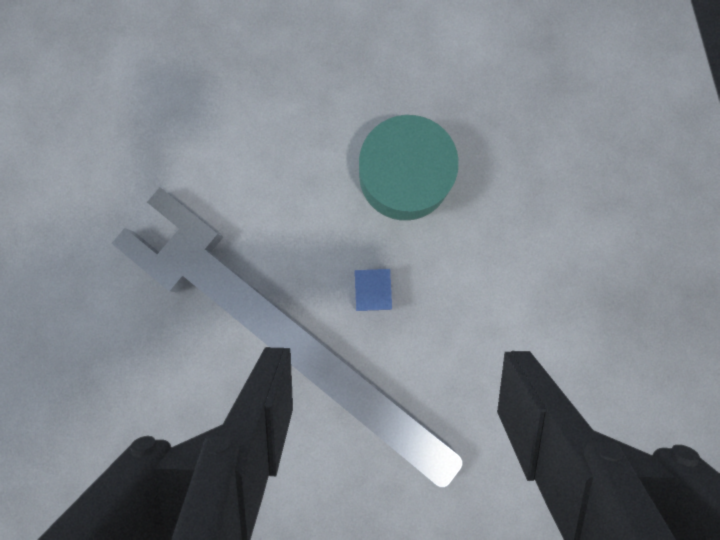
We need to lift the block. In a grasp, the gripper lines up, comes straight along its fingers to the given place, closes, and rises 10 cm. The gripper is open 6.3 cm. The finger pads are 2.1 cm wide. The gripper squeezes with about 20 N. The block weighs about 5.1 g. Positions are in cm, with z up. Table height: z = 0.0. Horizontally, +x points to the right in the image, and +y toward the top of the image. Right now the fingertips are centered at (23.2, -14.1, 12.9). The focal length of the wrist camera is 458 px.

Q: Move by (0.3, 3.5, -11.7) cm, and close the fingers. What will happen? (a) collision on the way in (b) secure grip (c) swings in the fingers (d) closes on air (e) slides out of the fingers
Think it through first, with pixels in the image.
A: Open fingertips: (330, 289) and (442, 291)
Their height above the table: 1.2 cm
Way in: clear.
The fingers overlap it by 0.5 cm from their tips.
Width at the pads: 2.0 cm
Once gripped, the pads press on it head-on.
Weight: about 5.1 g
Center of mass: (373, 290)
The pads can hold that.
Answer: b
